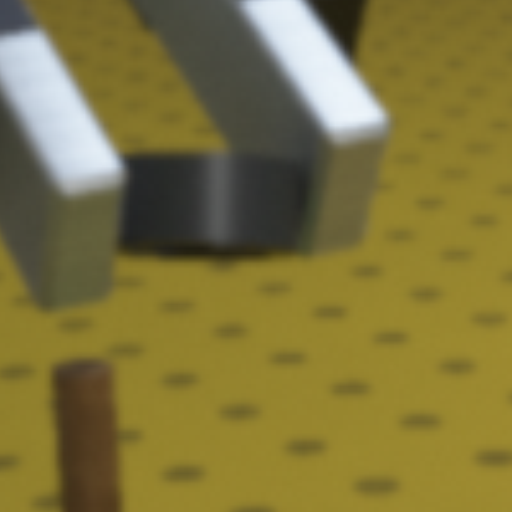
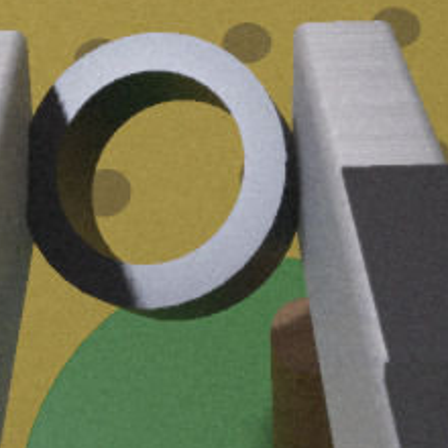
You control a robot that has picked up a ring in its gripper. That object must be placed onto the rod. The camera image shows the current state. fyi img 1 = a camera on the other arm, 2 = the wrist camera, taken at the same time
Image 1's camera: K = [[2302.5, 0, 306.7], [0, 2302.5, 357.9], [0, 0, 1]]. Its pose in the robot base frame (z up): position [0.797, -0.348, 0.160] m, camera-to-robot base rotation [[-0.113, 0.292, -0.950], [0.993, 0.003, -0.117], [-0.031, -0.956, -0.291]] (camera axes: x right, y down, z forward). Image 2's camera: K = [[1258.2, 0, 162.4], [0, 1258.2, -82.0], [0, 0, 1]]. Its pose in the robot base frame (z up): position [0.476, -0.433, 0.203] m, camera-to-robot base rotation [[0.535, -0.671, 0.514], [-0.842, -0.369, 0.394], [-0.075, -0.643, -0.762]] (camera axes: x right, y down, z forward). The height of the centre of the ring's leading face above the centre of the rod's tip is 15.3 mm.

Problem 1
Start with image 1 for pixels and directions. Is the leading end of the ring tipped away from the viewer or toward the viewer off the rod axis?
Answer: toward
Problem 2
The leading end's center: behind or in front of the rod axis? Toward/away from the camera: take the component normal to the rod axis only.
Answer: in front
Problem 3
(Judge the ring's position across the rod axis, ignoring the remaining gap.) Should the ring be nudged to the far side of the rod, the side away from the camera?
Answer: Yes
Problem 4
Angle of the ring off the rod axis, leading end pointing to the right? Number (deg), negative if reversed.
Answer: -4
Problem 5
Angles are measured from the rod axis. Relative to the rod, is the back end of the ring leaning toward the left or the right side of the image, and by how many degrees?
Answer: Toward the right side, 4 degrees
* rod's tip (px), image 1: (82, 367)
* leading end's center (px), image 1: (196, 253)
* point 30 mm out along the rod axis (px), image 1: (68, 135)
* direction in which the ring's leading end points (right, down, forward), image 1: [-0.02, 1.00, -0.04]
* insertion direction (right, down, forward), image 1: [0.03, 0.96, 0.29]
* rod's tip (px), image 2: (308, 334)
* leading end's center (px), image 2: (178, 188)
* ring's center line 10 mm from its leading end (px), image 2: (152, 167)
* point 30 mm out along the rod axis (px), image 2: (313, 197)
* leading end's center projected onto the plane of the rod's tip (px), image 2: (187, 255)
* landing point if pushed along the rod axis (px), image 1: (201, 370)
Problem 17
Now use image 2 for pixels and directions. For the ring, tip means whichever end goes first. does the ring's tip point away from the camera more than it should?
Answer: yes
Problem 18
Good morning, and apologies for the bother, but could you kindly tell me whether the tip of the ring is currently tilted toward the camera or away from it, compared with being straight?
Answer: Away
